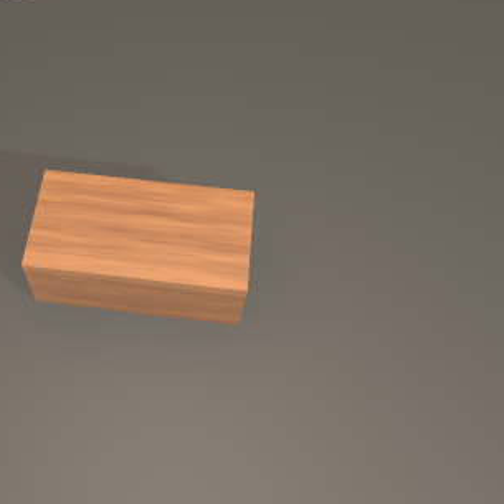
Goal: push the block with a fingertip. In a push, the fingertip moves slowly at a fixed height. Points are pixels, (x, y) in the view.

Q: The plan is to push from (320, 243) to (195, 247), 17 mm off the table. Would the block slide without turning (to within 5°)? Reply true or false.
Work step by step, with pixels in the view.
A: In the view, it goes mostly left.
The center of mass is at (142, 247).
The push's line passes through the center of mass.
Pushing left, through the center of mass, slides it with almost no turn.
Answer: true
